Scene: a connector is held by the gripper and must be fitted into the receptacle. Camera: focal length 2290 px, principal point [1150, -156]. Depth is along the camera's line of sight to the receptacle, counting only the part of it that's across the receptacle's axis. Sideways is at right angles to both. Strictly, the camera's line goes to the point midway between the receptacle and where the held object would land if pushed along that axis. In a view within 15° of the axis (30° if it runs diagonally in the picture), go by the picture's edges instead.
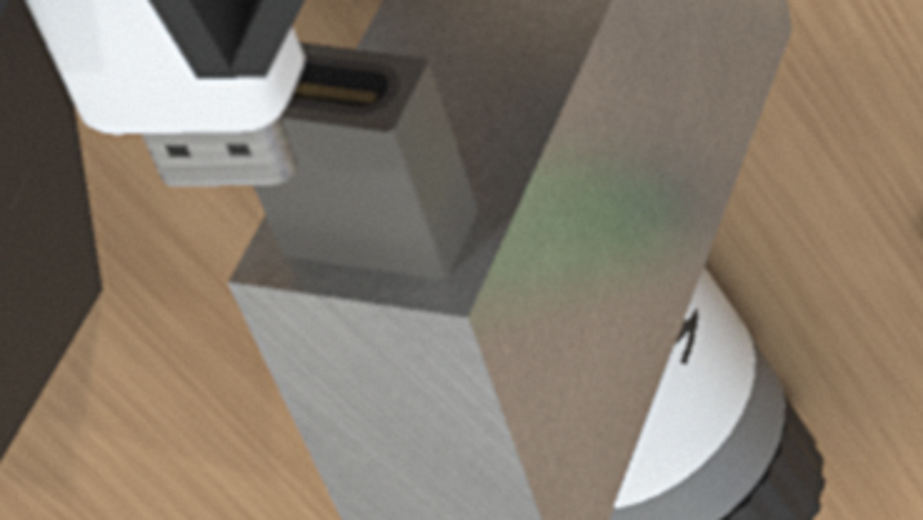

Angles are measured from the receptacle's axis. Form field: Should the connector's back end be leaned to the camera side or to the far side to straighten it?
The back end should be leaned 5° to the camera side.
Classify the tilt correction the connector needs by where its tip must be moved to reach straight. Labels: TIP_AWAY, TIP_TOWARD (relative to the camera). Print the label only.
TIP_AWAY
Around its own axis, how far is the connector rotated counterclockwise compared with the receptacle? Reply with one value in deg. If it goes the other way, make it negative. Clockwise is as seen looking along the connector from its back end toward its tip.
10
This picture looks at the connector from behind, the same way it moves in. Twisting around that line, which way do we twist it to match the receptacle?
Clockwise.
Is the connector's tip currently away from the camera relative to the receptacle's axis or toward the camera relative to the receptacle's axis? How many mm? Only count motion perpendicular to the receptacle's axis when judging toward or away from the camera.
Toward, 8.0 mm
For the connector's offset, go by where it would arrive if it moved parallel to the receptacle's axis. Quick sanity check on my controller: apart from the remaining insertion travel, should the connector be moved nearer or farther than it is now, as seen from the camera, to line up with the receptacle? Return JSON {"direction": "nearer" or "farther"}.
{"direction": "farther"}
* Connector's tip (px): [231, 172]
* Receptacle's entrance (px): [323, 83]
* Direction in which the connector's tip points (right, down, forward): [0.03, 0.77, 0.64]
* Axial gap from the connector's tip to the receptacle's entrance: 4.1 mm
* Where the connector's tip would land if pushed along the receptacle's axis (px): [249, 213]
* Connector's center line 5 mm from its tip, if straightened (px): [207, 121]
